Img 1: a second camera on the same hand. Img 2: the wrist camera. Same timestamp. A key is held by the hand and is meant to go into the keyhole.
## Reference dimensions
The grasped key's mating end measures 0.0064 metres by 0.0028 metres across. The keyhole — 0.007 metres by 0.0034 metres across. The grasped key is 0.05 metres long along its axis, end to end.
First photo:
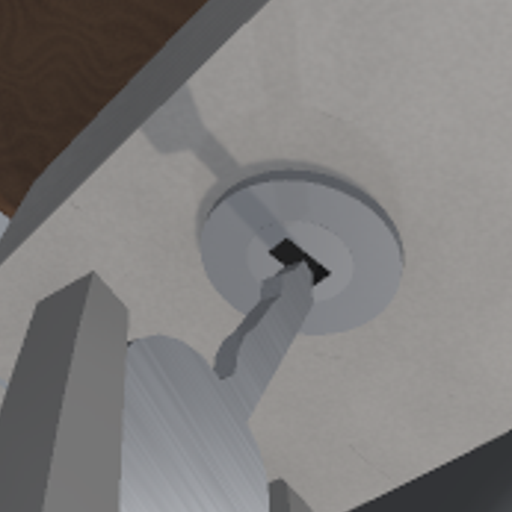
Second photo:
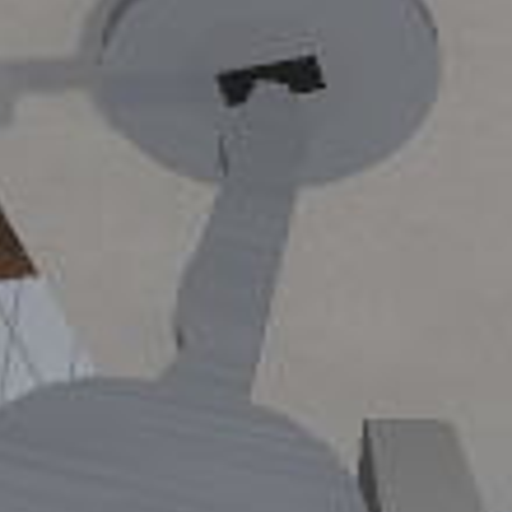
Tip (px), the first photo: [298, 270]
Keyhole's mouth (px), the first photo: [299, 262]
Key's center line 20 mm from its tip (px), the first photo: [234, 374]
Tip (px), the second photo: [270, 95]
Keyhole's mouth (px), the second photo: [270, 81]
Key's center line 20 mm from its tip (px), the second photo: [207, 339]
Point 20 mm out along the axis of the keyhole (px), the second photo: [276, 318]
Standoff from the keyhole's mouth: 1.4 mm
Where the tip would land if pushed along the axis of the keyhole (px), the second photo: [270, 80]
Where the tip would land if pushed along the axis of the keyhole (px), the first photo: [300, 262]
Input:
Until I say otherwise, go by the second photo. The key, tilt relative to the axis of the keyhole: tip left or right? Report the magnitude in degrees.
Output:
12° right
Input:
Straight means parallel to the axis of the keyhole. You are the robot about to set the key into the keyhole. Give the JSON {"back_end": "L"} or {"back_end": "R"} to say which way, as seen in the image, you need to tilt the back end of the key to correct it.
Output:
{"back_end": "R"}
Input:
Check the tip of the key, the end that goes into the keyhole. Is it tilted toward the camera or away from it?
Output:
Toward the camera
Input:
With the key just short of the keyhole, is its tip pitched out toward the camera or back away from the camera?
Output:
Out toward the camera
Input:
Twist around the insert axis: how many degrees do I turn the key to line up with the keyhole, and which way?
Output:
17°, counterclockwise
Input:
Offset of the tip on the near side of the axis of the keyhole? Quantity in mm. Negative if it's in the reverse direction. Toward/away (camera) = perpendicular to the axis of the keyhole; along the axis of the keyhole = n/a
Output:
0.1
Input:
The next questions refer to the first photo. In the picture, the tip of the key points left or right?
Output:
right
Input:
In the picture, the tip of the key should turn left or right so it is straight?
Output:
left
